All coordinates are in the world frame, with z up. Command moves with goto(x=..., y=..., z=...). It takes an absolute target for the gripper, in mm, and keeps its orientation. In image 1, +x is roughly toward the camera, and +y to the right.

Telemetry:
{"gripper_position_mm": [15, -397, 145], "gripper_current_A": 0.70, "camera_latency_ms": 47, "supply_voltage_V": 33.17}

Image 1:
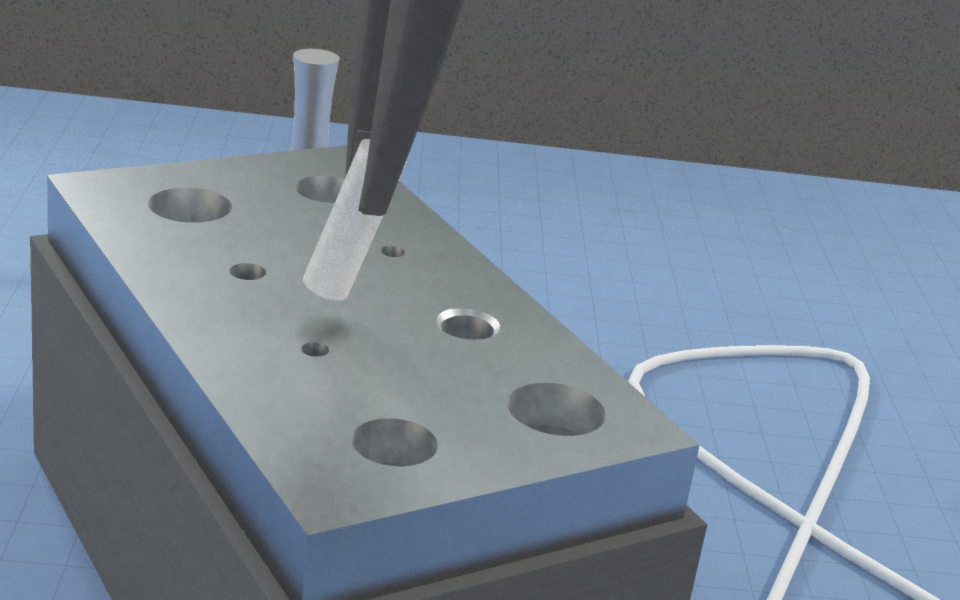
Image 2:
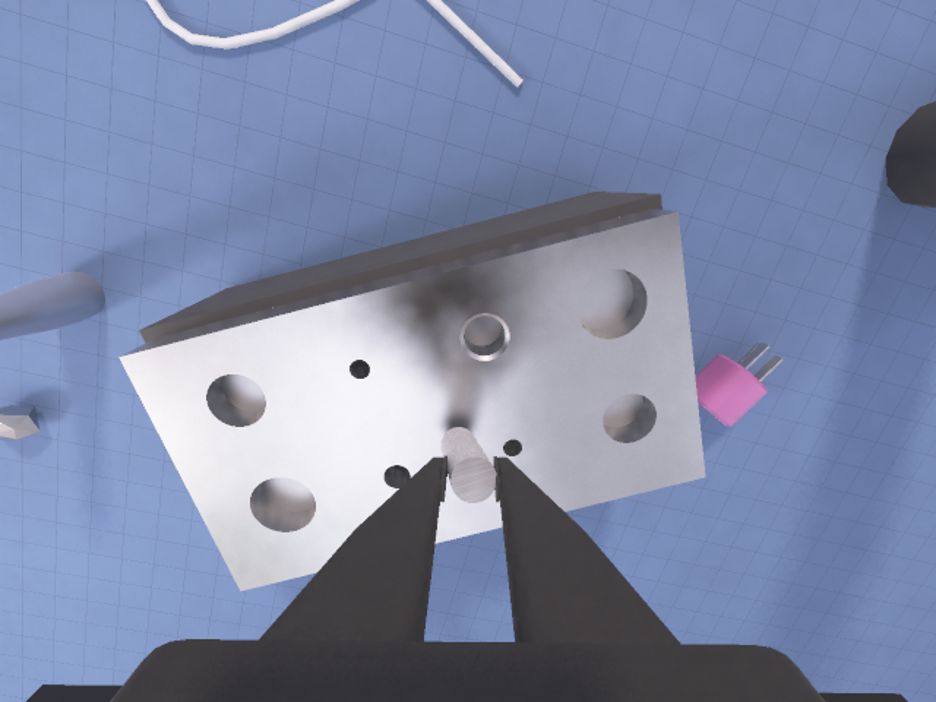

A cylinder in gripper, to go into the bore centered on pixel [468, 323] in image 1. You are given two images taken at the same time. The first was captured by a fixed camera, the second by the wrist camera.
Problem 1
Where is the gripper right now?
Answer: [15, -397, 145]

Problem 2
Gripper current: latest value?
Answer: 0.70 A

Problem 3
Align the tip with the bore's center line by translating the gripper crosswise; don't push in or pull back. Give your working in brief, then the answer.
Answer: Now at [15, -397, 145]
Move by [2, 42, 0]
x: 15 + 2 = 17
y: -397 + 42 = -355
z: 145 + 0 = 145
=> goto(x=17, y=-355, z=145)

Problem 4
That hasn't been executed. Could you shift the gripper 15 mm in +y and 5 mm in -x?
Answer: goto(x=10, y=-382, z=145)
